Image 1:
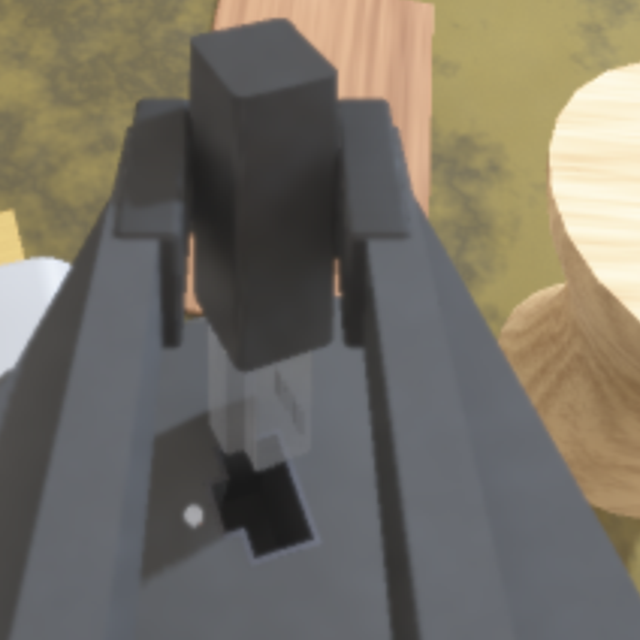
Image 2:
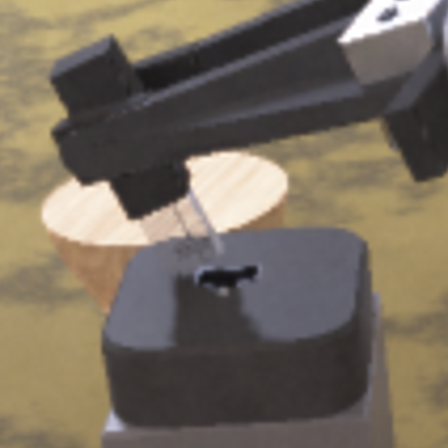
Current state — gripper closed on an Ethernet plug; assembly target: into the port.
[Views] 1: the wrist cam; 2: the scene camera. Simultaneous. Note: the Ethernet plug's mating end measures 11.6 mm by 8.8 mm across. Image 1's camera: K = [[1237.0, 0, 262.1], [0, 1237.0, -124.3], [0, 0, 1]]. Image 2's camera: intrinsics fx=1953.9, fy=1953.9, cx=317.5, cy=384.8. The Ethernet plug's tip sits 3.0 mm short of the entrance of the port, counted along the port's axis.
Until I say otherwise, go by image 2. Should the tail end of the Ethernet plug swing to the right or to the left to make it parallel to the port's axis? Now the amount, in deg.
20° right
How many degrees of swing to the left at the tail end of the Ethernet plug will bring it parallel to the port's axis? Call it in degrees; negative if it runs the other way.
-20
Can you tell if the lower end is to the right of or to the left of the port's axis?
left
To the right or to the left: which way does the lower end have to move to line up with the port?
right
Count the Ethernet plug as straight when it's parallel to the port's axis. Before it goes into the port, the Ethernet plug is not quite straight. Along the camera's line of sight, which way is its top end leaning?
Away from the camera
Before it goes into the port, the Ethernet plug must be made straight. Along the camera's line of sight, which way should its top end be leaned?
Toward the camera
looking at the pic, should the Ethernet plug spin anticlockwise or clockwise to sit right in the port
clockwise
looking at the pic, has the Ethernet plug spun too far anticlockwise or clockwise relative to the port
anticlockwise
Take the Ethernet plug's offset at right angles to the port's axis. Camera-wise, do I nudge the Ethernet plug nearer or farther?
nearer
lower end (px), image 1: [262, 425]
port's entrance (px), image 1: [266, 494]
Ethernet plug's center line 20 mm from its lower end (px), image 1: [262, 283]
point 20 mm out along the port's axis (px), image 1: [294, 407]
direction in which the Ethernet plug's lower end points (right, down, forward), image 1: [0.00, 0.93, 0.37]
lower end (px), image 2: [196, 261]
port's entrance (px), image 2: [227, 275]
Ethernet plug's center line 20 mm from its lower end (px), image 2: [150, 178]
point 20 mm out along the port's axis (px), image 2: [215, 184]
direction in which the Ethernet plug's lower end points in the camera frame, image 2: [0.44, 0.80, 0.41]
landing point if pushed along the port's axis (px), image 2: [198, 274]
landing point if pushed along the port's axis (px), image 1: [258, 437]
